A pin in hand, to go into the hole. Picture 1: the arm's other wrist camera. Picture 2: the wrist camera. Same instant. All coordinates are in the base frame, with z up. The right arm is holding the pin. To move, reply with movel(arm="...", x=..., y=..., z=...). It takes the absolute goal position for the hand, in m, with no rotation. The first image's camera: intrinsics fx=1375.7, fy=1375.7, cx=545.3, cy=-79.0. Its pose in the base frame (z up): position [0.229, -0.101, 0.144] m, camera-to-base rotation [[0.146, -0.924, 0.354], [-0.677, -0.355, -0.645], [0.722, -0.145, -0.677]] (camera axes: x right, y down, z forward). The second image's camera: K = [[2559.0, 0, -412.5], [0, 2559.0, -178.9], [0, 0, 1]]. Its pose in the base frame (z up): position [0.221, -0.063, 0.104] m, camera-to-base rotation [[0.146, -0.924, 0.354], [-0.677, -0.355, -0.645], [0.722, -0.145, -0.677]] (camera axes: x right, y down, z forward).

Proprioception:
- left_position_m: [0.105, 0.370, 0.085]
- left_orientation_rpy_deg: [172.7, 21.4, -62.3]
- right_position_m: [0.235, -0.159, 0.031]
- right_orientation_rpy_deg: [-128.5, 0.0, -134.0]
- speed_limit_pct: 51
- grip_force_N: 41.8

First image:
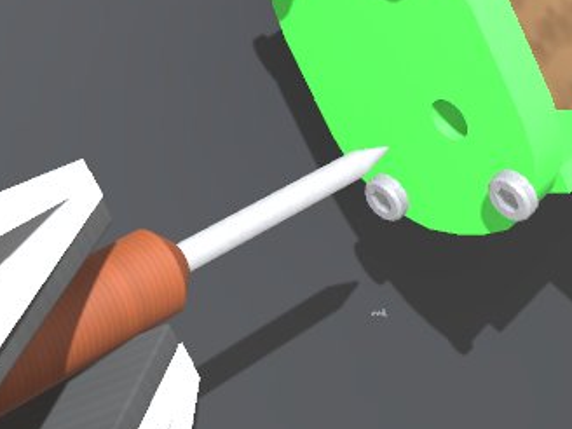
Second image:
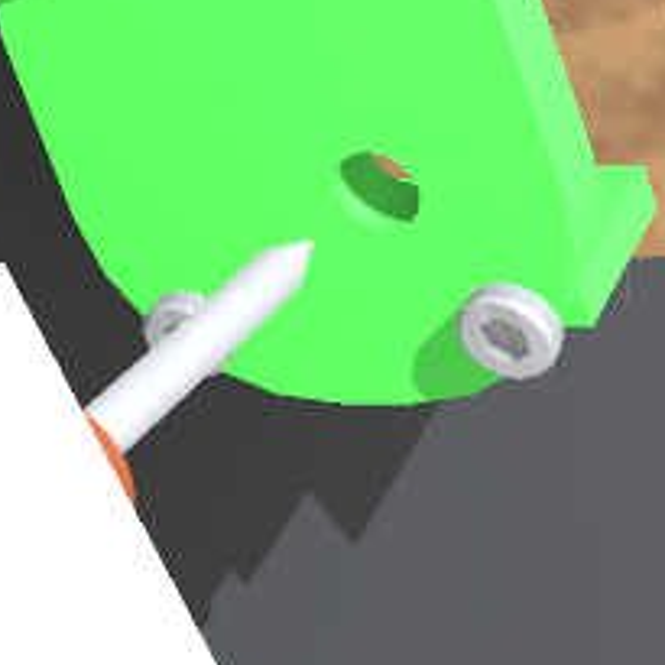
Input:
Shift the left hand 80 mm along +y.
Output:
movel(arm="left", x=0.105, y=0.450, z=0.085)

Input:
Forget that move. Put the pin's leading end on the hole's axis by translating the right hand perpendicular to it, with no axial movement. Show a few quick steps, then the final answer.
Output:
Now at [0.235, -0.159, 0.031]
Move by [-0.001, -0.002, 0.000]
x: 0.235 - 0.001 = 0.234
y: -0.159 - 0.002 = -0.161
z: 0.031 + 0.000 = 0.031
Final answer: movel(arm="right", x=0.234, y=-0.161, z=0.031)
